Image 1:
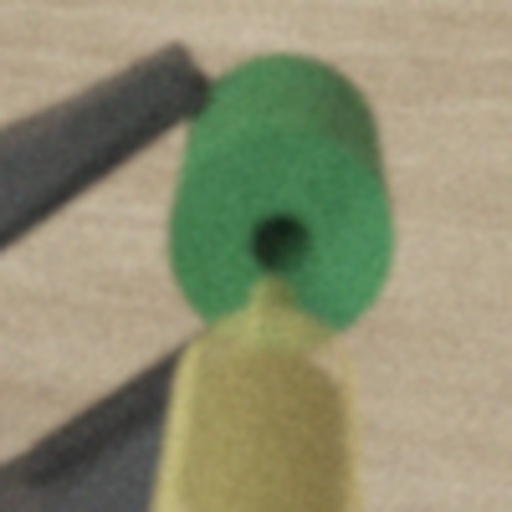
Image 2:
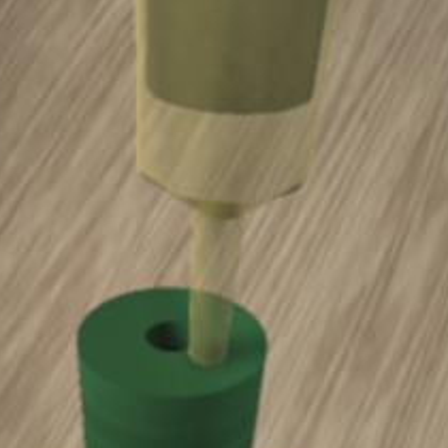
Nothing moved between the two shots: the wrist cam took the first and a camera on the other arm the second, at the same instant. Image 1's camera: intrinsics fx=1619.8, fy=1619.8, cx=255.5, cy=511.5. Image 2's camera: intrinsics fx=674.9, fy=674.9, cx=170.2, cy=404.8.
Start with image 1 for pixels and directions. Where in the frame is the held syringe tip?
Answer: [274, 297]

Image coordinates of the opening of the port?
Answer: [280, 244]

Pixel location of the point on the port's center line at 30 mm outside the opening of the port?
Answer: [275, 434]

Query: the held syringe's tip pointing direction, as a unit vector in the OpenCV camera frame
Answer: [0.03, -0.50, 0.87]

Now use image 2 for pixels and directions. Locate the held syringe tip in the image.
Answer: [207, 354]

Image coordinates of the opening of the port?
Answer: [172, 336]

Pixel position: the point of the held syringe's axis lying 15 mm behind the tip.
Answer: [221, 174]

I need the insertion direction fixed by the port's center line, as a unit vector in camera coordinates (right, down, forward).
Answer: [-0.03, 0.76, 0.65]

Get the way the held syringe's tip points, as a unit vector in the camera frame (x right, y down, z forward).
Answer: [-0.03, 0.75, 0.66]

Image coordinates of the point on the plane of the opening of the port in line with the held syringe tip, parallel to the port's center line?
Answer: [207, 355]

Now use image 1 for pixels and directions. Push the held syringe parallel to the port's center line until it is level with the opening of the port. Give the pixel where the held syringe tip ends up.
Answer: [274, 296]

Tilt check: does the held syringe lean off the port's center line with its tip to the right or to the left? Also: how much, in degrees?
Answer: 1° right

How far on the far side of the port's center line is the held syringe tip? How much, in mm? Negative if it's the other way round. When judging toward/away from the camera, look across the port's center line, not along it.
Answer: 3.9

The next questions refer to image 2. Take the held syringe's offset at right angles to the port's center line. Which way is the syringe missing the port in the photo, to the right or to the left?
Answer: It's missing it to the right.

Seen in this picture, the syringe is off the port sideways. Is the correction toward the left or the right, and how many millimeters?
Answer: Toward the left, 3.0 mm
